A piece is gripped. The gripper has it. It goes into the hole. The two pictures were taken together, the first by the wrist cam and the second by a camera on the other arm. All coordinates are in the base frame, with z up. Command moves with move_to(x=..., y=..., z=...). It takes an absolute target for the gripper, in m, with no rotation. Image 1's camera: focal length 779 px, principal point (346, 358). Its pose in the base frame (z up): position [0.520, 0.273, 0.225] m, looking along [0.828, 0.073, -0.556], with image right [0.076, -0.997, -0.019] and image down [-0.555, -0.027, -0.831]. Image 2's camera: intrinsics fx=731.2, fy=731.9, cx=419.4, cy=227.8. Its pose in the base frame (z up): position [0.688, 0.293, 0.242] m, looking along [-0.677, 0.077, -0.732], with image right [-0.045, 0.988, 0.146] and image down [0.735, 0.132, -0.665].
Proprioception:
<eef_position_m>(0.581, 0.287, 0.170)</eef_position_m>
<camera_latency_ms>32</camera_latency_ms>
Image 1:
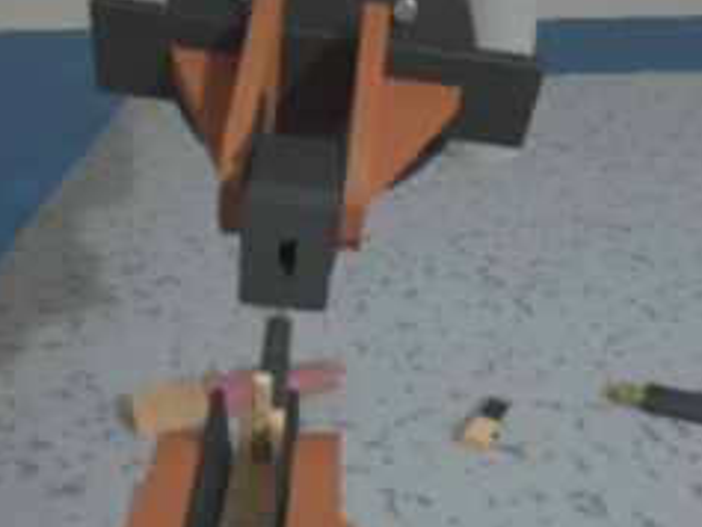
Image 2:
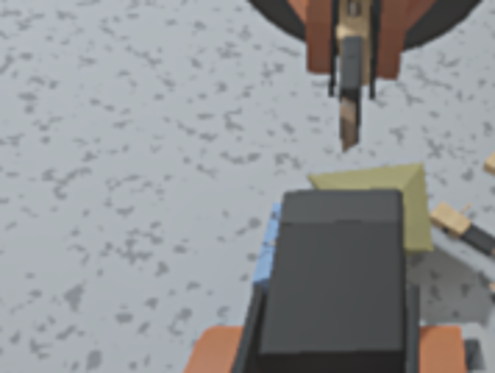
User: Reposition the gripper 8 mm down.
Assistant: move_to(x=0.581, y=0.287, z=0.162)
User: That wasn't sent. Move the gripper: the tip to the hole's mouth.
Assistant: move_to(x=0.602, y=0.289, z=0.169)
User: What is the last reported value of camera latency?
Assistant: 32 ms
